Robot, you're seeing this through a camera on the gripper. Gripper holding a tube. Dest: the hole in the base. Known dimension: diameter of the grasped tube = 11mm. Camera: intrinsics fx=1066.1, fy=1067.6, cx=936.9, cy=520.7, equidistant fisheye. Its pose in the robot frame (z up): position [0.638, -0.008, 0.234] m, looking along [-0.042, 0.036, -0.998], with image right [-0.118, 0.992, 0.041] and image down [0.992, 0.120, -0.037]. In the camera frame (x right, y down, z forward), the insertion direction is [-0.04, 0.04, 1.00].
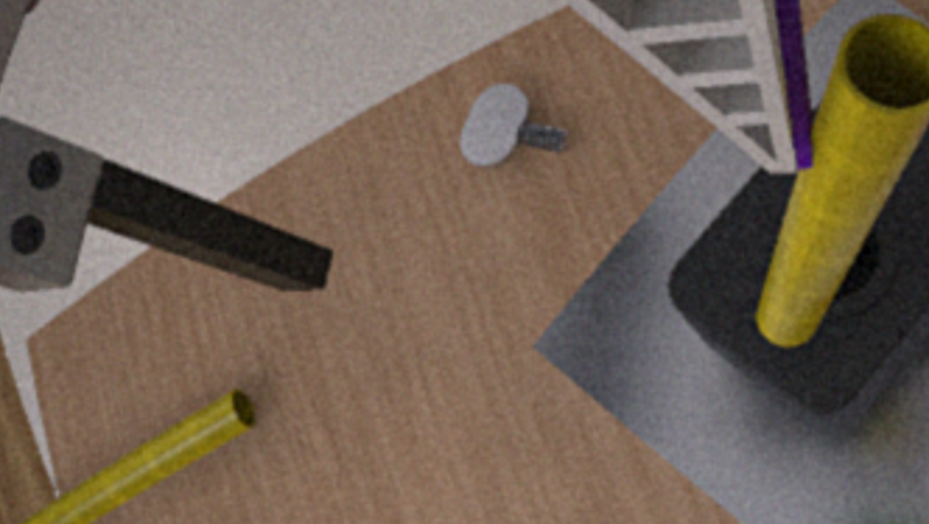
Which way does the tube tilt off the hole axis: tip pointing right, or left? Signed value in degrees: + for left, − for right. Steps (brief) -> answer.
Tip at (787, 316)
50 mm back along its center line: (826, 223)
If it were straight, that would be at (751, 231)
The difference has a component of 73.6 px right
At about 7.58 px/mm, that's 73.6 / 7.58 = 9.7 mm
Its upper end leans asin(9.7 / 50) = 11° that way, so its tip points left
So: 11
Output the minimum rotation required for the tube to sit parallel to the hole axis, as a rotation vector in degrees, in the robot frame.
[11, 3, 0]
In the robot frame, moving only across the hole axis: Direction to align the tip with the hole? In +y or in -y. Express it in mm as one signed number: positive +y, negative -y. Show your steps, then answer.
Move right ≈ 10.8 mm, along [-0.40, 0.91, 0.00]
Move away from the camera ≈ 11.6 mm, along [-0.91, -0.40, 0.00]
y: 10.8 × 0.91 + 11.6 × -0.4 = 5.2 mm
So: 5.2
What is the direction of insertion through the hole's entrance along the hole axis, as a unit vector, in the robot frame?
[0.00, 0.00, -1.00]
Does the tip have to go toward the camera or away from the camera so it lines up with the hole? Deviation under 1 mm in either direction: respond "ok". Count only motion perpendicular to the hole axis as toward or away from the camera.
away
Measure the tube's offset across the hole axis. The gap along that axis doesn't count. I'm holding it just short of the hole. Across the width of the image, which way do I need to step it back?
To the right.
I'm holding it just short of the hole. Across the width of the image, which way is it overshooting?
To the left.
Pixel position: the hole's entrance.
(830, 252)
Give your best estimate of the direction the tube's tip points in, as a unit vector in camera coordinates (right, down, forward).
[-0.24, 0.06, 0.97]
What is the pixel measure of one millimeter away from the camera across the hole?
5.1
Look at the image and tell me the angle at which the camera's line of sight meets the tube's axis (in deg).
16 deg
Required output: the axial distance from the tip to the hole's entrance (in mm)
8.4 mm
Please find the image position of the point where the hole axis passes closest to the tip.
(828, 239)
